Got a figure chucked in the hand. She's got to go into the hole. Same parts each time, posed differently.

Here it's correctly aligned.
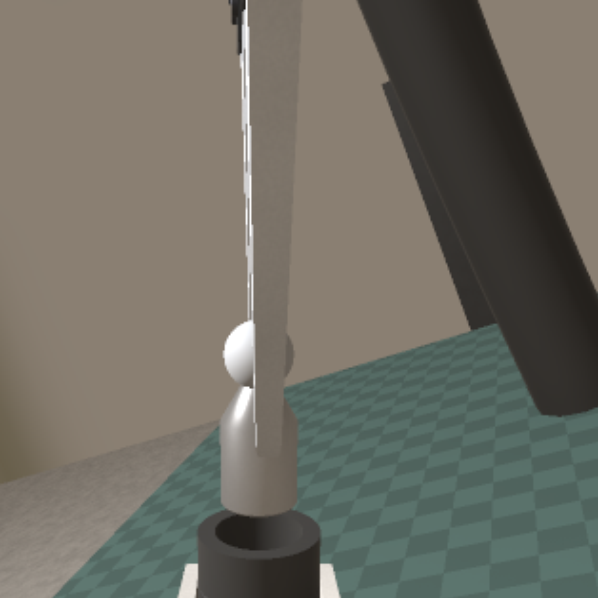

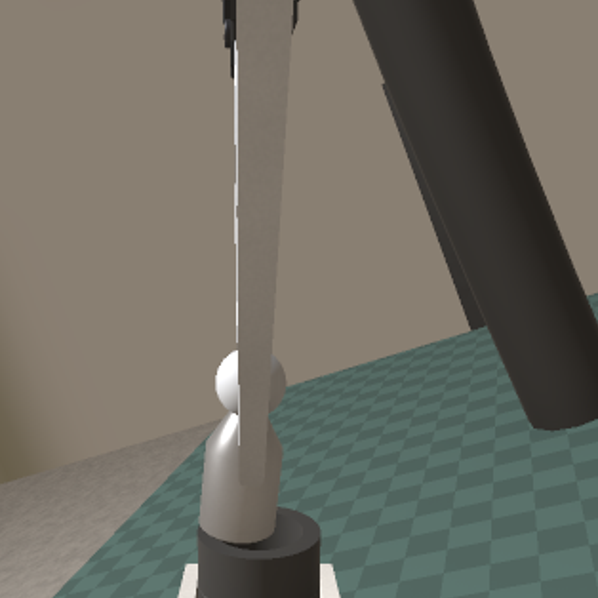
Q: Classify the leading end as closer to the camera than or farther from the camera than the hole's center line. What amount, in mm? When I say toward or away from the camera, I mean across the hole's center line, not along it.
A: farther, 0.1 mm
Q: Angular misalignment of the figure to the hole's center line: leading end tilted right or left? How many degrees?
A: left, 6°
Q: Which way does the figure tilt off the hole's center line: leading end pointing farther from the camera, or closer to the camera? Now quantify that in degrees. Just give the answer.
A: farther, 4°
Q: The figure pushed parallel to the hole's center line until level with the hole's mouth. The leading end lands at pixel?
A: (236, 529)

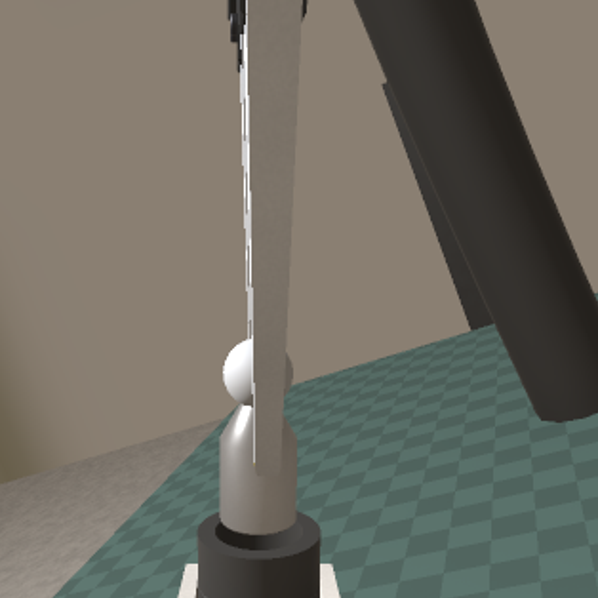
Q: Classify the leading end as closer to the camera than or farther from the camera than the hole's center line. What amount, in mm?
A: 0.0 mm
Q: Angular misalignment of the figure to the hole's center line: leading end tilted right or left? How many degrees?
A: 0°
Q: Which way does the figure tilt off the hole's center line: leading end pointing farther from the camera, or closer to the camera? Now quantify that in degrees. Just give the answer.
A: 0°
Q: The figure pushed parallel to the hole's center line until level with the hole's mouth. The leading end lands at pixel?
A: (258, 530)

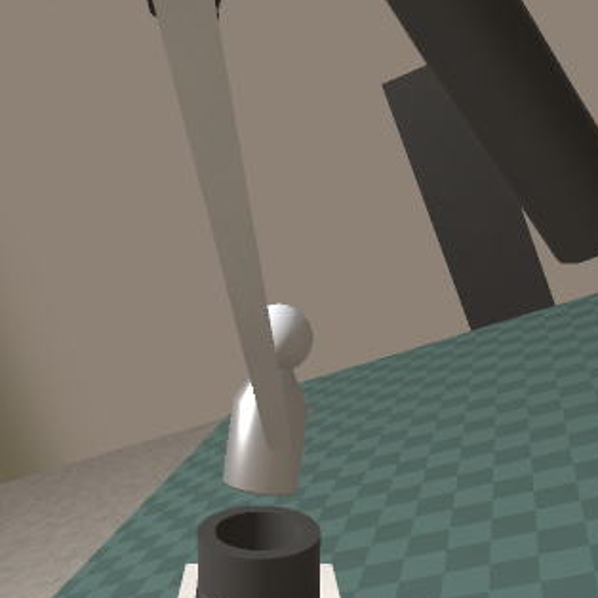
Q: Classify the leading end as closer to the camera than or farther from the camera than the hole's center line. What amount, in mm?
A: farther, 1.8 mm
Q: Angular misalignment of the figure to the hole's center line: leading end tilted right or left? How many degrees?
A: left, 7°
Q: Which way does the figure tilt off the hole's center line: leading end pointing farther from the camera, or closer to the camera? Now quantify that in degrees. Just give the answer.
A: closer, 8°
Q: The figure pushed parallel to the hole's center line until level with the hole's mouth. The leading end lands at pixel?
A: (260, 526)

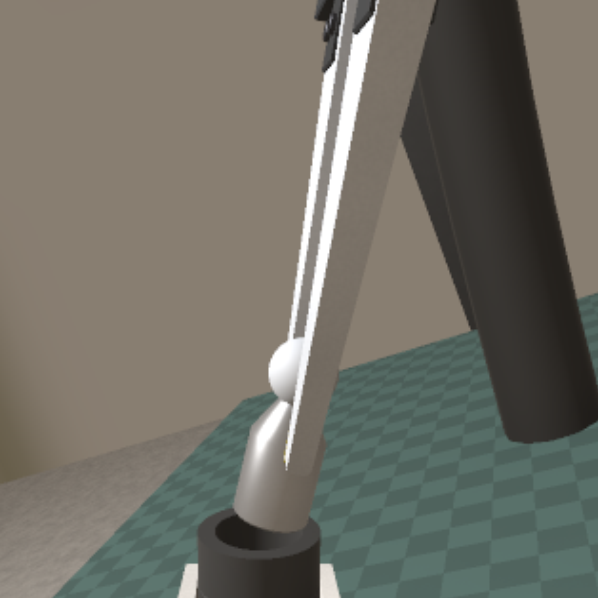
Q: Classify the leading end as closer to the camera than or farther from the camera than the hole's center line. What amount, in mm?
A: 0.0 mm
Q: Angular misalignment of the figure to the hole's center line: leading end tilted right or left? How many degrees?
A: left, 12°
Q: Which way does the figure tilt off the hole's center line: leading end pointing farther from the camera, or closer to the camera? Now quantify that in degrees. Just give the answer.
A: farther, 1°
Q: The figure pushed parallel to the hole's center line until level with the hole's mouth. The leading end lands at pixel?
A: (269, 530)

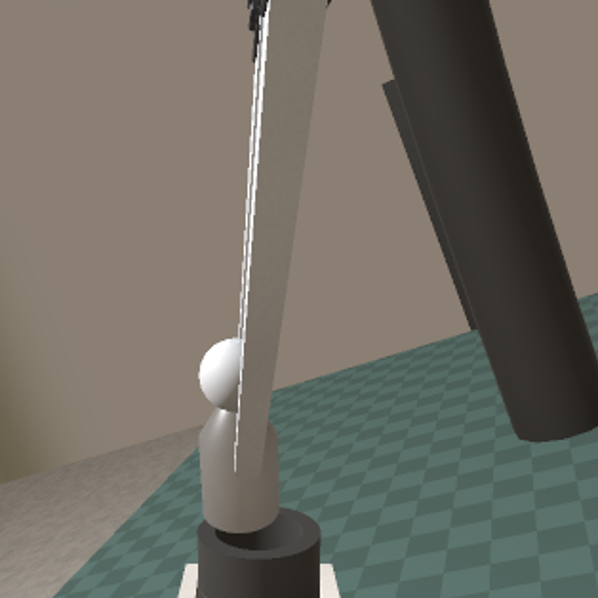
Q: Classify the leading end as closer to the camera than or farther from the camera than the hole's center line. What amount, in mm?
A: closer, 0.2 mm
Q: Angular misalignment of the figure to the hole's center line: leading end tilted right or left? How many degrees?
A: right, 2°
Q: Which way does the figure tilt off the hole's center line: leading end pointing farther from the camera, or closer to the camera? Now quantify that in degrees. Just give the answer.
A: farther, 12°
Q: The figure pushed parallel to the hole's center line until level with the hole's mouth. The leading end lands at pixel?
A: (241, 530)

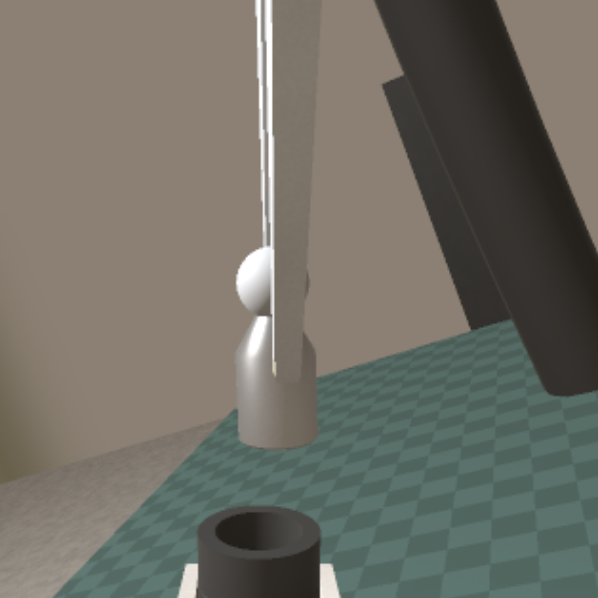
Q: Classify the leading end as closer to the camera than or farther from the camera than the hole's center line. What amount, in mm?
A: closer, 3.8 mm
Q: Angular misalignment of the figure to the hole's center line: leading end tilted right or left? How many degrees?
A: right, 2°
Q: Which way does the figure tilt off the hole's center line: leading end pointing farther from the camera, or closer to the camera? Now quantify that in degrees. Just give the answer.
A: closer, 1°
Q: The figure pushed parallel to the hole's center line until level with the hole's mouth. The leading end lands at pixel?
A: (278, 538)

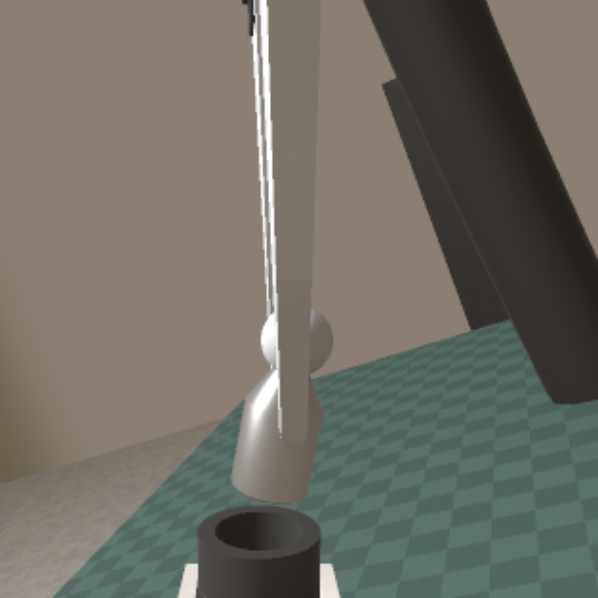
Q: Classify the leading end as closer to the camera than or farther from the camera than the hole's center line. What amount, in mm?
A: closer, 2.5 mm
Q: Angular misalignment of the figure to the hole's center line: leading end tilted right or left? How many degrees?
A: left, 10°
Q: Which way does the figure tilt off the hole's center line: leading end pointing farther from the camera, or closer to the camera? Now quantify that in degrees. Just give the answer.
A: farther, 2°
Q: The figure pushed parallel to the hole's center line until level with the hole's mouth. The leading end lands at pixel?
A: (268, 535)
